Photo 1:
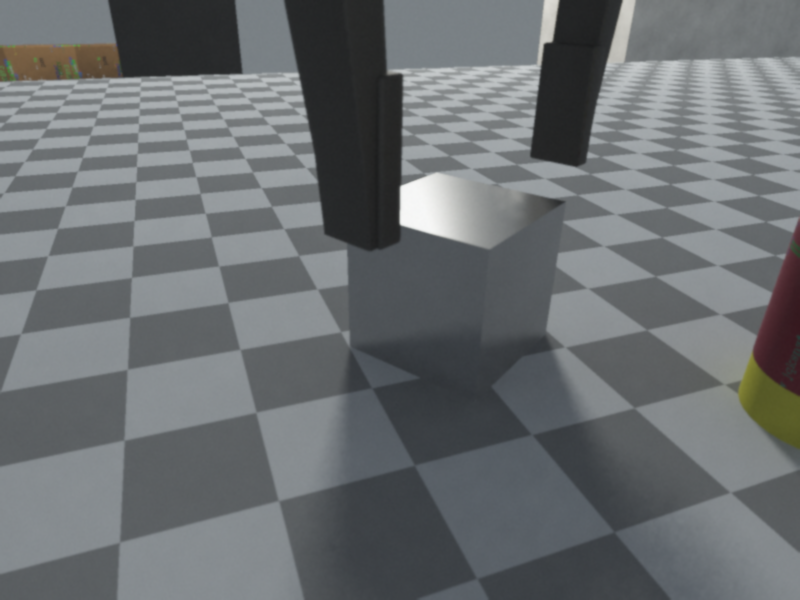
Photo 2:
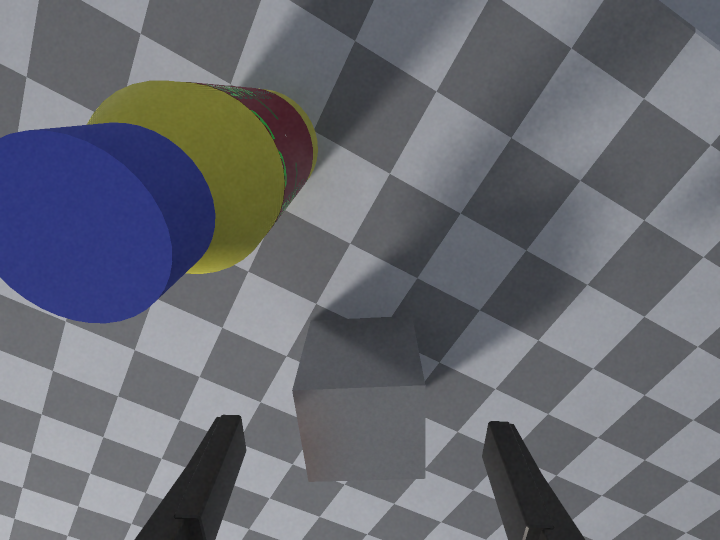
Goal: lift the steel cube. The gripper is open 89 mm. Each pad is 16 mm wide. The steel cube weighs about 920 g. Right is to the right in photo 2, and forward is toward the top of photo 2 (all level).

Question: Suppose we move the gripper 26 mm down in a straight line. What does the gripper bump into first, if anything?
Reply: Nothing
